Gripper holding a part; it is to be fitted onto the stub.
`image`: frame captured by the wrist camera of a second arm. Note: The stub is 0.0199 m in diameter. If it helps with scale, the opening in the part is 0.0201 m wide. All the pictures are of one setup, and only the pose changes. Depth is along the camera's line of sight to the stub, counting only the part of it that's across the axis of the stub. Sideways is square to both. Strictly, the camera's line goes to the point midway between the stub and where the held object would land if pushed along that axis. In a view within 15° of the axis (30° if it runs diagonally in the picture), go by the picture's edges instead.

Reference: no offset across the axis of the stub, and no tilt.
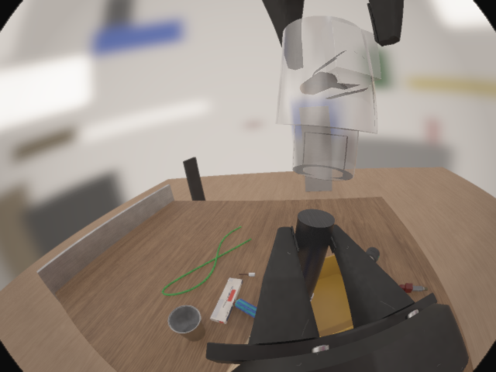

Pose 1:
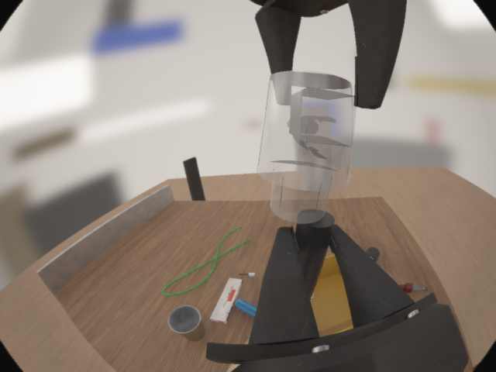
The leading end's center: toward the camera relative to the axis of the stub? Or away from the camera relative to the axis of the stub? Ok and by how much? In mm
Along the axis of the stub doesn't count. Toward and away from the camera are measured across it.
5 mm away
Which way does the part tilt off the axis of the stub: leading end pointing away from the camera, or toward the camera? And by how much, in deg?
2.6° away
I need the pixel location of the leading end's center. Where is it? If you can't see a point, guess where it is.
[297, 208]

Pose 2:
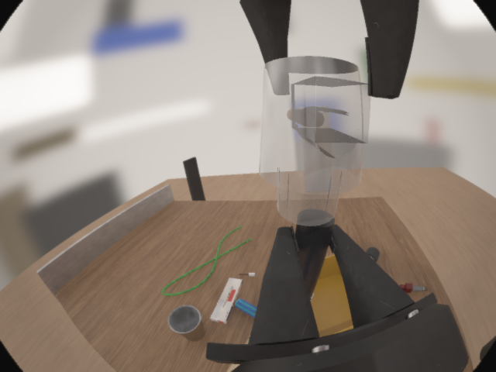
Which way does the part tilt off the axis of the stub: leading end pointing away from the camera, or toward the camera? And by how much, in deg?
8.1° away
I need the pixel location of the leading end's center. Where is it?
[306, 207]

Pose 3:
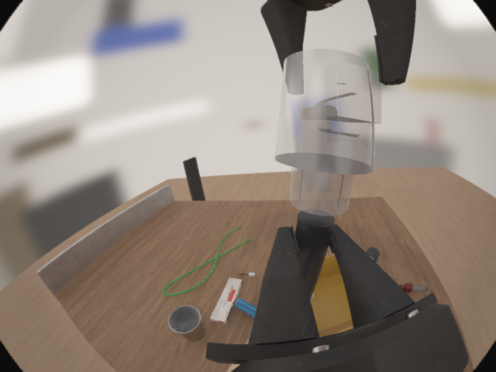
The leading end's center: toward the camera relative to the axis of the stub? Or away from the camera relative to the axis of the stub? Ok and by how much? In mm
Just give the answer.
0 mm
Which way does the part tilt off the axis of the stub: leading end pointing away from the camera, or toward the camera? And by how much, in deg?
0.0°
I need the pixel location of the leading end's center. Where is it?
[319, 202]

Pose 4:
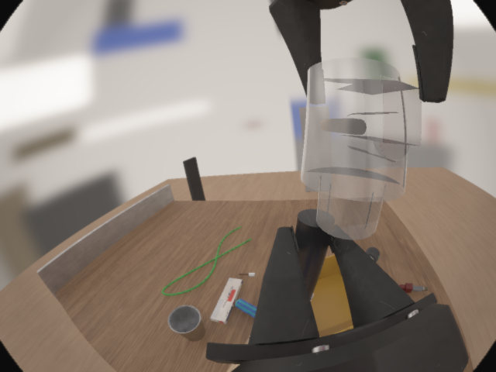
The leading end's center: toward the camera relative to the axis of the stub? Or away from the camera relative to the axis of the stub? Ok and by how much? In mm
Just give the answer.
5 mm toward
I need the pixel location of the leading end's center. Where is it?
[346, 221]

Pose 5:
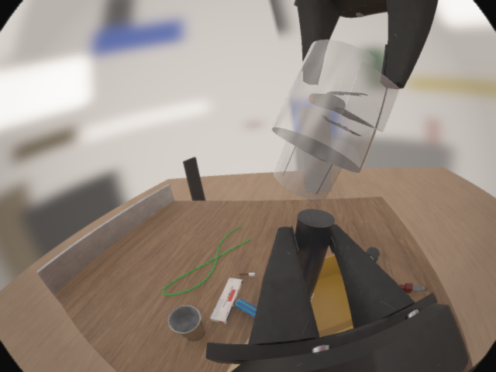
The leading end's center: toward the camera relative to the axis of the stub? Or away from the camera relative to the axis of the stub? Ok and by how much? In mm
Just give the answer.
4 mm away
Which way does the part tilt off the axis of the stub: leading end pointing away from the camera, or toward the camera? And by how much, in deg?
3.5° away
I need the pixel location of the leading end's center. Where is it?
[300, 183]

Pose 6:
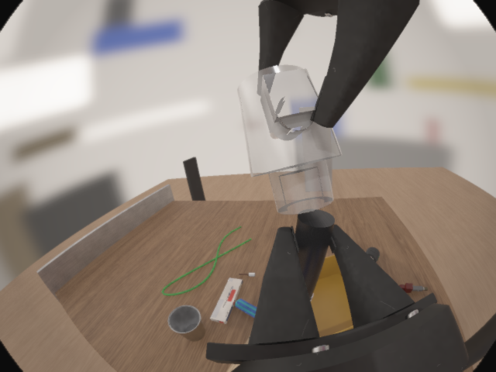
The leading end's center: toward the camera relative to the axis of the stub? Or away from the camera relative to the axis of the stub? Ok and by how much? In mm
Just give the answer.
2 mm away
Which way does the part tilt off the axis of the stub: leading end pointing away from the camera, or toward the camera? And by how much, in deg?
8.4° toward
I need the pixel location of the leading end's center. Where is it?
[305, 204]

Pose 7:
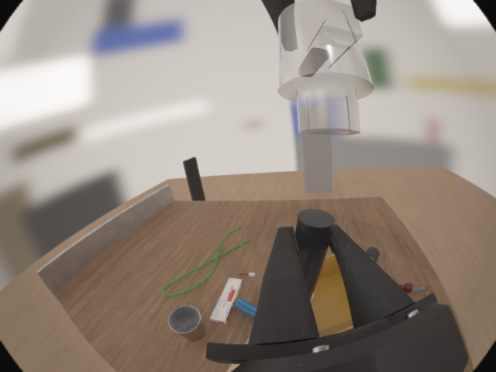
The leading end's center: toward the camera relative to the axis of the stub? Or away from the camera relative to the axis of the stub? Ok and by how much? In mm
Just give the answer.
5 mm away
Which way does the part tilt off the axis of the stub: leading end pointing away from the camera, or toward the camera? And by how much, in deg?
7.0° toward
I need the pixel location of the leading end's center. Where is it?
[329, 132]
